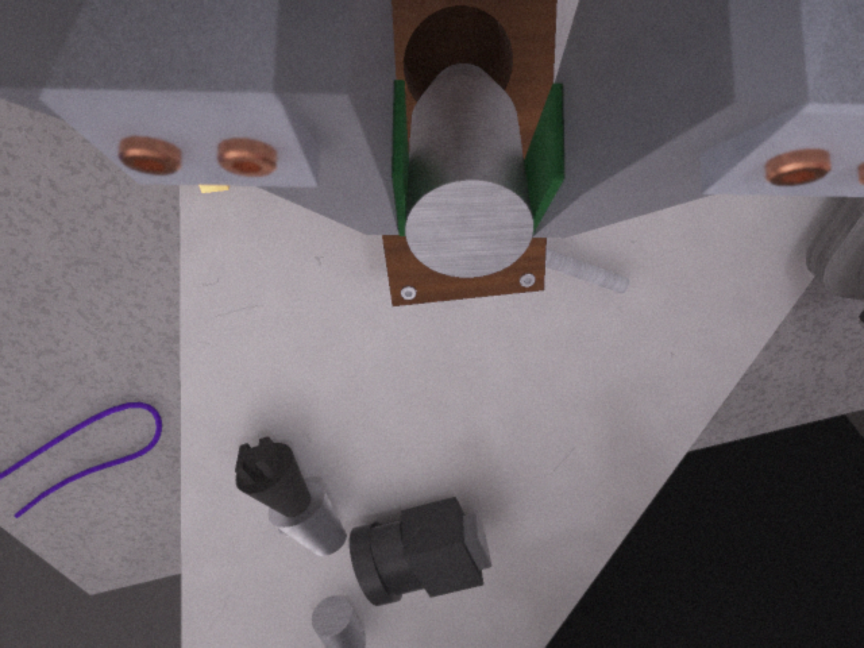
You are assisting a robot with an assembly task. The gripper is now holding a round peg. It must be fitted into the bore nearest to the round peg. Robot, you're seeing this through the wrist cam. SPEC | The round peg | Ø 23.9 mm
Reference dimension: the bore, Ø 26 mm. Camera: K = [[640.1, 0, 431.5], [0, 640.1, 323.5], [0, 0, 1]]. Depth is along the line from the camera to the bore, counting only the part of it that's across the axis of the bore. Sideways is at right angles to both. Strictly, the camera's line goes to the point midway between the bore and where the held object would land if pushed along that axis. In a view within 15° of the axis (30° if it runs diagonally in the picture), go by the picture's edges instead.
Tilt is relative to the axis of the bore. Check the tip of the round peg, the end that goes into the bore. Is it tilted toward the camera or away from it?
Toward the camera

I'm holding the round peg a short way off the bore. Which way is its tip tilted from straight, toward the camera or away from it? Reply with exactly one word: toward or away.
toward

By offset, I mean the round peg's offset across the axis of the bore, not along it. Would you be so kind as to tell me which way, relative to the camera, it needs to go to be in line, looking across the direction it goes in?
Toward the camera

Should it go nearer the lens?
Yes

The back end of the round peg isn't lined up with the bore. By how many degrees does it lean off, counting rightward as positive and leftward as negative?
-8°

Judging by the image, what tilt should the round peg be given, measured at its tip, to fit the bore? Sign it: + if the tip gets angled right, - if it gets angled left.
-8°
